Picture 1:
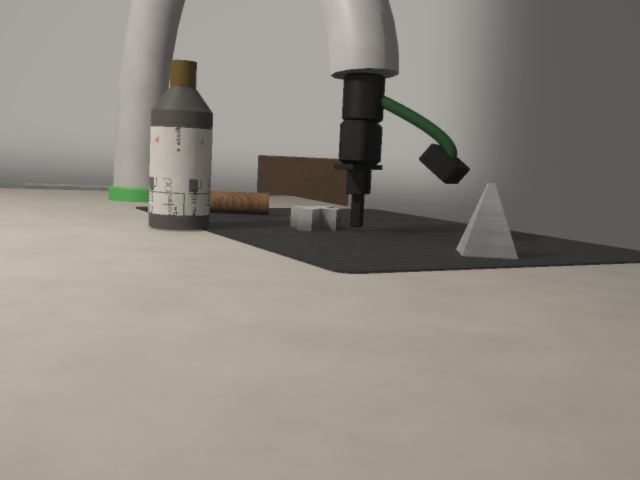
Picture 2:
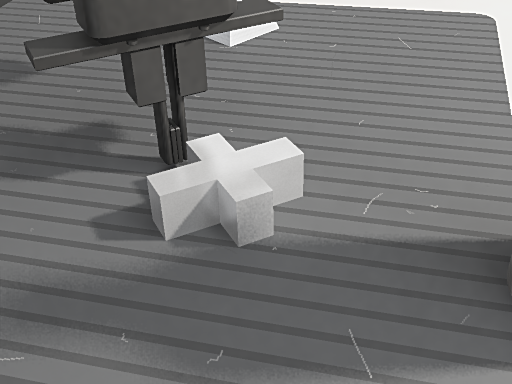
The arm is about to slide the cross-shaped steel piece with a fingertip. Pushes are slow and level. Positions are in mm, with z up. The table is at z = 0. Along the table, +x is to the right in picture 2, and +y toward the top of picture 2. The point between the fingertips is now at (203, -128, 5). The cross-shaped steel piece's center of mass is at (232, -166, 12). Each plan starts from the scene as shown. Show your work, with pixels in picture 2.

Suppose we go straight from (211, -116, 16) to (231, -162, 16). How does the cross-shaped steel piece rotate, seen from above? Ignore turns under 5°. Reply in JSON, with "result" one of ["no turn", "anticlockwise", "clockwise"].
Center of mass: (228, 186)
Path: (191, 127) to (225, 175)
The line of the push goes through the center of mass.
That leaves almost no lever to turn it.
Answer: {"result": "no turn"}

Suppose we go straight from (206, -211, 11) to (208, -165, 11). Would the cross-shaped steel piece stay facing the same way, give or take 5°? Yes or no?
Center of mass: (228, 186)
Path: (161, 252) to (175, 188)
Looking along the push, its line passes 25 mm left of the center of mass.
Pushing on the left turns it clockwise.
Answer: No
